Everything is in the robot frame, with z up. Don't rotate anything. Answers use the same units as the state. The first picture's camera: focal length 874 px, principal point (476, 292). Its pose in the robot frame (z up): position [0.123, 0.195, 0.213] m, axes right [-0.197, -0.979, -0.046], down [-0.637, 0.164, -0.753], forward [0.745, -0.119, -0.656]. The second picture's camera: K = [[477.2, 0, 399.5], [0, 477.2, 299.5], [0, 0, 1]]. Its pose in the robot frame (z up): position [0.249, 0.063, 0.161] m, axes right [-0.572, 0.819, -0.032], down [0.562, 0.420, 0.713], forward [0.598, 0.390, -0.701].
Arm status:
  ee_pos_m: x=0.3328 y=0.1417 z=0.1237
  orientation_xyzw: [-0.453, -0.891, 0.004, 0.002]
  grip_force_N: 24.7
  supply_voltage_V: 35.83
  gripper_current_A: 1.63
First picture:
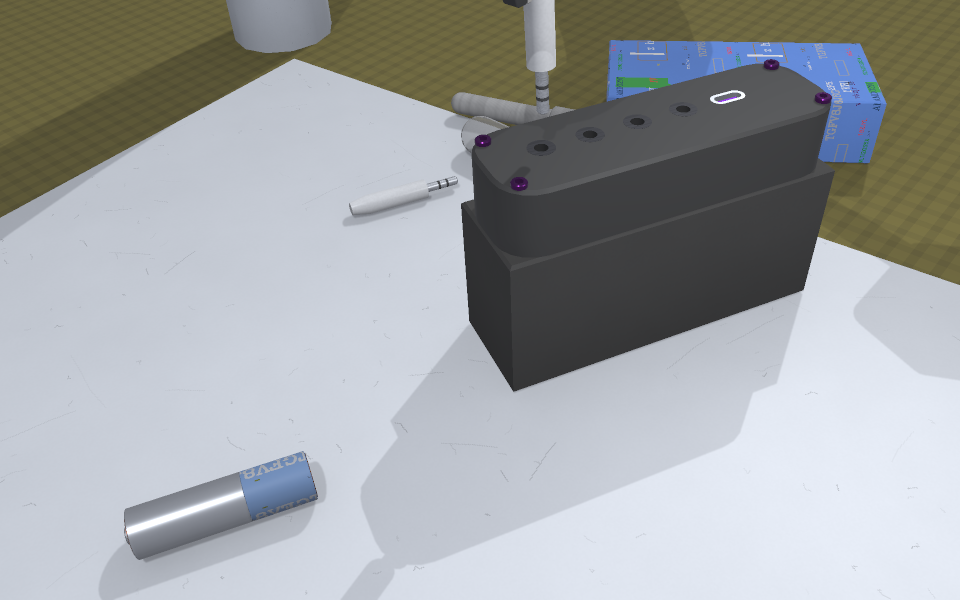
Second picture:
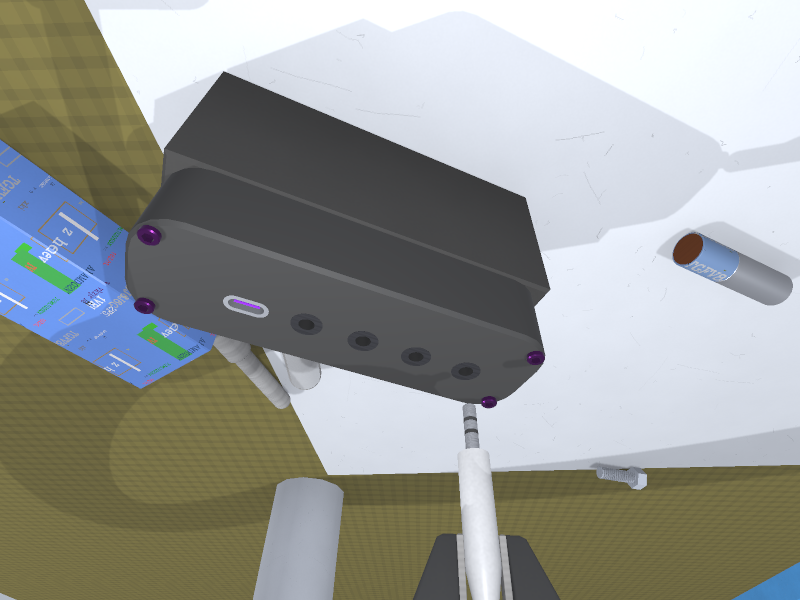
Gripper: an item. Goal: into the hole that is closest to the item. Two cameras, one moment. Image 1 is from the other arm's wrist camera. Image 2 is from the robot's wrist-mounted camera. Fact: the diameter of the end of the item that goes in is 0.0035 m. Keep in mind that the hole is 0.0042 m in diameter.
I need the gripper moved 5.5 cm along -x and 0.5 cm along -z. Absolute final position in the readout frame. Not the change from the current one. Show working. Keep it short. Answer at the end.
Now at x=0.3328 y=0.1417 z=0.1237
Move by x=-0.0550 y=0.0000 z=-0.0050
x: 0.3328 - 0.0550 = 0.2778
y: 0.1417 + 0.0000 = 0.1417
z: 0.1237 - 0.0050 = 0.1187
Answer: x=0.2778 y=0.1417 z=0.1187
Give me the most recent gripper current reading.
1.63 A
